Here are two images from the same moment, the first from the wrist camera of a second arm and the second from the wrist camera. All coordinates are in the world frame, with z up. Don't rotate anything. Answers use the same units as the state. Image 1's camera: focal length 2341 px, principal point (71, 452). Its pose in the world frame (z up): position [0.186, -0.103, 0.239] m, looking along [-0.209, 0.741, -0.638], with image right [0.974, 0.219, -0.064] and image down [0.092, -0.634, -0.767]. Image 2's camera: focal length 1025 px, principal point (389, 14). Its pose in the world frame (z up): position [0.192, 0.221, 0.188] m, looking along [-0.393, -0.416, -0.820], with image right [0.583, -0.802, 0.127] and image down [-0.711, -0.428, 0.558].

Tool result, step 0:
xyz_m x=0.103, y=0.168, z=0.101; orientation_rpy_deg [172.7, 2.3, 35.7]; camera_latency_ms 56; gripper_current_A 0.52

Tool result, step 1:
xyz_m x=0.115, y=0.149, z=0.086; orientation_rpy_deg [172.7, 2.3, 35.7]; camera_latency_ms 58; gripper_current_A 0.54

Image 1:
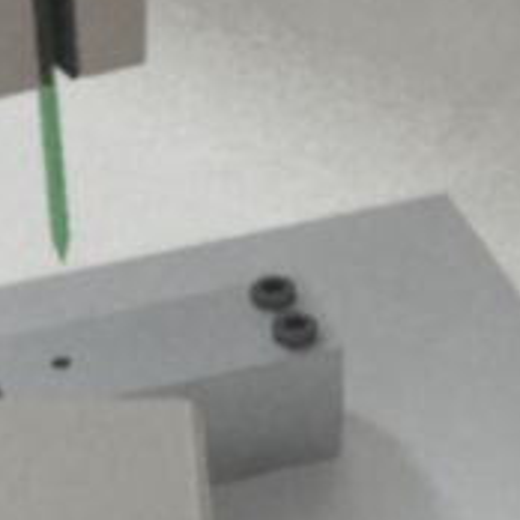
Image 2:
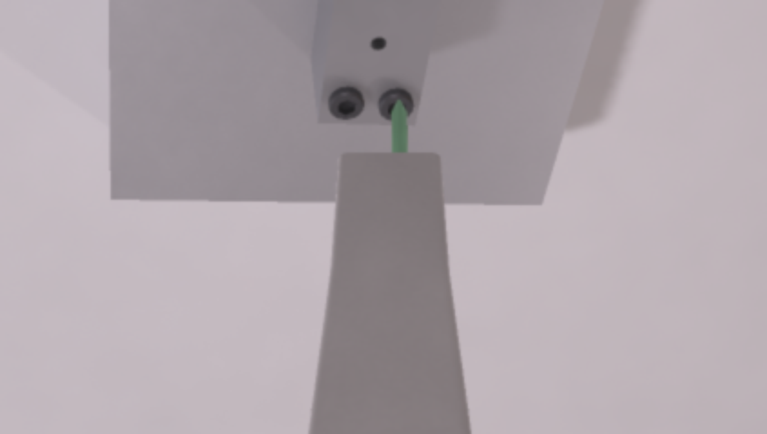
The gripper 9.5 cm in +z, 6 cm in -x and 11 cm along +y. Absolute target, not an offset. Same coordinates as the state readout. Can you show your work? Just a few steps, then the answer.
Now at x=0.115, y=0.149, z=0.086
Move by x=-0.060, y=0.110, z=0.095
x: 0.115 - 0.060 = 0.055
y: 0.149 + 0.110 = 0.259
z: 0.086 + 0.095 = 0.181
Answer: x=0.055, y=0.259, z=0.181
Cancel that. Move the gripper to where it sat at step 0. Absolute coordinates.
x=0.103, y=0.168, z=0.101
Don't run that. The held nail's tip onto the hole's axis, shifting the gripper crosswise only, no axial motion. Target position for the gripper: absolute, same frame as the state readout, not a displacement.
x=0.113, y=0.150, z=0.086
